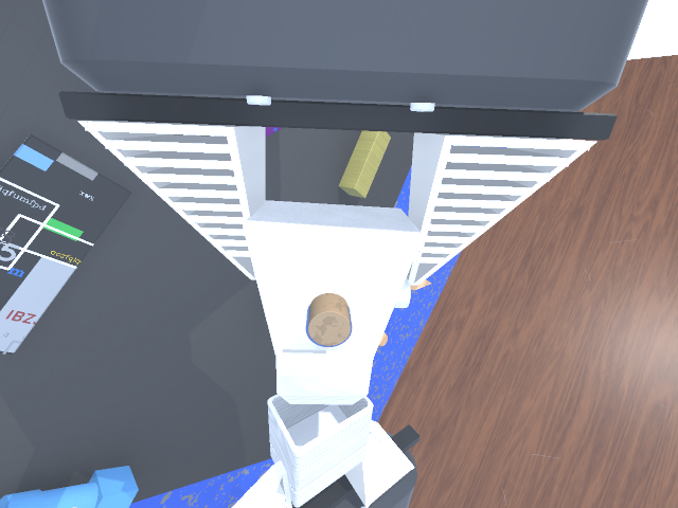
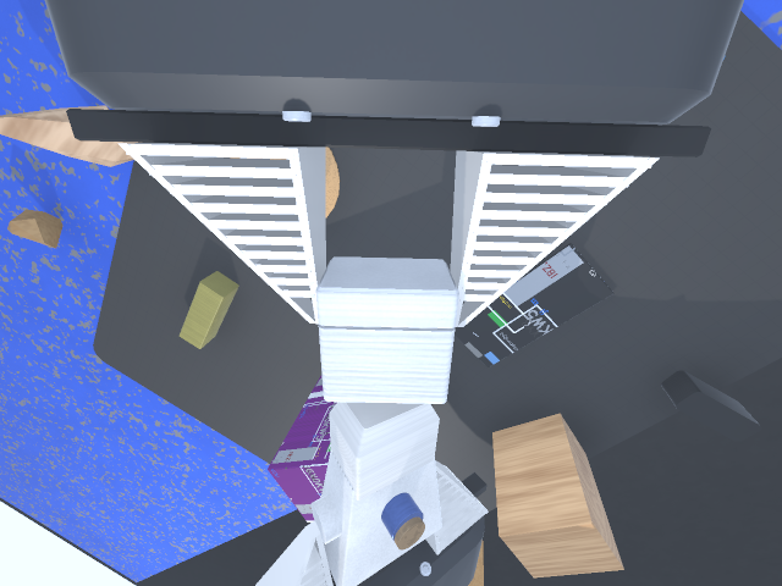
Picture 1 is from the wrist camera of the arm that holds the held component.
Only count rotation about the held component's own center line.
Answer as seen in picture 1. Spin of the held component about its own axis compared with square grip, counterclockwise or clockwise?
counterclockwise

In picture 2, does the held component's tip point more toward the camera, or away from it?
toward

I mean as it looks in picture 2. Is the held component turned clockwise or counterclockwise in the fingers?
clockwise

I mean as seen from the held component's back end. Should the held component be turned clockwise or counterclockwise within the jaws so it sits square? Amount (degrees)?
clockwise, 3°

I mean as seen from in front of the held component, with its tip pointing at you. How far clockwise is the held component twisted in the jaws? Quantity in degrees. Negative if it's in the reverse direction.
+3
